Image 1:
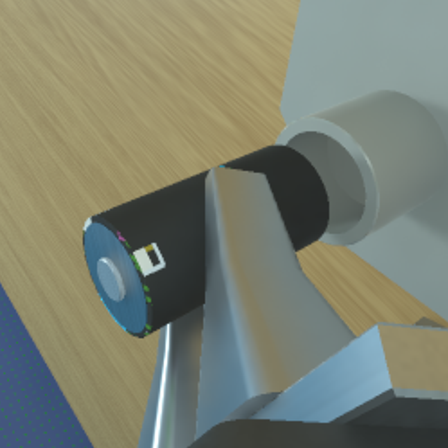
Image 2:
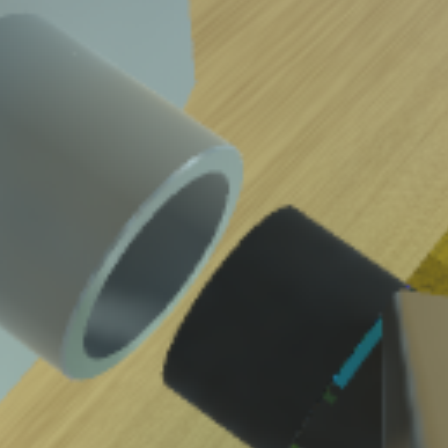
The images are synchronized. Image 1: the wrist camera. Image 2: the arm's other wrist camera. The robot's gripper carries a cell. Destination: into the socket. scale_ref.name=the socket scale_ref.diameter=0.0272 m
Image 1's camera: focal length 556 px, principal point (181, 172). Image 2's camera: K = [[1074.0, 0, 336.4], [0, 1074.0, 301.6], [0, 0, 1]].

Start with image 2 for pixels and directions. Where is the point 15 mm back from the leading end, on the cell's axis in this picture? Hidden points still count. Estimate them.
(331, 367)
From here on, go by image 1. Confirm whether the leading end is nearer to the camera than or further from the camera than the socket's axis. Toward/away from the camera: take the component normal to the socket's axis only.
further
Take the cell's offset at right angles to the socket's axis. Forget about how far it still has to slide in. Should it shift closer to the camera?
Yes
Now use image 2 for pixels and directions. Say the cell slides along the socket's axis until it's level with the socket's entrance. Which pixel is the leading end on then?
(168, 252)
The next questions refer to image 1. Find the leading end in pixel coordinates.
(288, 194)
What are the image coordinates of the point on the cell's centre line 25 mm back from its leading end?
(210, 231)
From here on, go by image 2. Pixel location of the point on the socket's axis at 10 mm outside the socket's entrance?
(225, 313)
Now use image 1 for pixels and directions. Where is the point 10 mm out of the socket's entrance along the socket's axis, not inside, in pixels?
(292, 196)
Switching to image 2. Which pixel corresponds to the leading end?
(229, 295)
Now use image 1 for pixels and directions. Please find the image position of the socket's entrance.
(319, 183)
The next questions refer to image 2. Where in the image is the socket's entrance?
(159, 266)
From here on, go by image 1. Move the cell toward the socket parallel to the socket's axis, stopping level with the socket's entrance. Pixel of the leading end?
(313, 182)
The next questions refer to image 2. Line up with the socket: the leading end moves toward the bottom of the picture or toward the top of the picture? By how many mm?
2.1 mm down
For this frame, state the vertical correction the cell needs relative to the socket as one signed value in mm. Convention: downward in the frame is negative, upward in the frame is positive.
-2.1 mm
